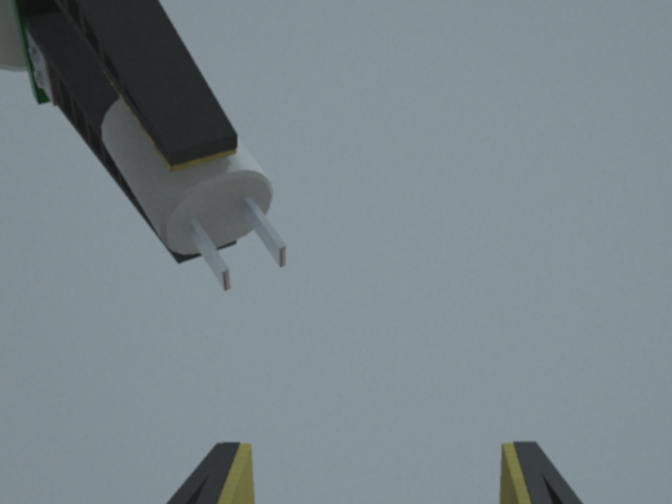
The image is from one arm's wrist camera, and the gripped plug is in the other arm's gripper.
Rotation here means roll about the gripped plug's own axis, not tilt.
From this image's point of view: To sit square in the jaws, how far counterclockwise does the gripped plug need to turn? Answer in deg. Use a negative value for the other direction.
-4
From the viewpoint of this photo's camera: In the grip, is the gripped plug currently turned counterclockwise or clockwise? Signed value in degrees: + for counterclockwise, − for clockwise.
4
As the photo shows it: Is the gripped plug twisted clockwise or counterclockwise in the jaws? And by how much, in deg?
4 deg counterclockwise
